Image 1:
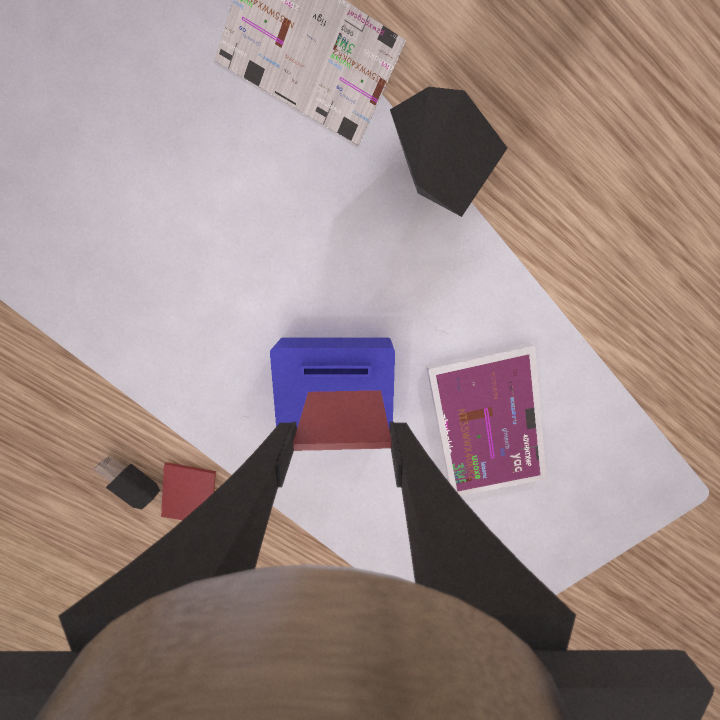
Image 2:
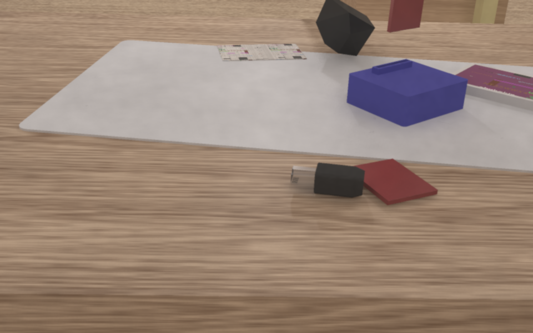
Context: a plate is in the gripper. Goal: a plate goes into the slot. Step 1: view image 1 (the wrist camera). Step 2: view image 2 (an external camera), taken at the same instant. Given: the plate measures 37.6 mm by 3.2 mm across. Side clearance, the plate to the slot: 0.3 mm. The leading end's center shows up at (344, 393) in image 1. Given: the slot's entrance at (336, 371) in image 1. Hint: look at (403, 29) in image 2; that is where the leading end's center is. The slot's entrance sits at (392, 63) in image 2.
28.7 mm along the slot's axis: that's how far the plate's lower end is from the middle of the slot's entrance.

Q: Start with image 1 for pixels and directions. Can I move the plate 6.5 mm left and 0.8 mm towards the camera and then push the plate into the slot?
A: Yes. It's already straight, so go ahead.
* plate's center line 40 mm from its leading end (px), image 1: (343, 433)
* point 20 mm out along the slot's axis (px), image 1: (333, 384)
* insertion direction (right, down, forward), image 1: [0.00, -0.31, 0.95]
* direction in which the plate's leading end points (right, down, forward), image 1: [-0.02, -0.31, 0.95]
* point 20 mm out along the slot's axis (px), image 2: (395, 40)
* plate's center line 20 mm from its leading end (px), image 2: (407, 5)
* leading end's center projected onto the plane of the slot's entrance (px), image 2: (399, 62)
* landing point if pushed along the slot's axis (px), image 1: (346, 374)
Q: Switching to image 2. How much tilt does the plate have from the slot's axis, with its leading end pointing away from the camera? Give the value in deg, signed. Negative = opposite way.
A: -1
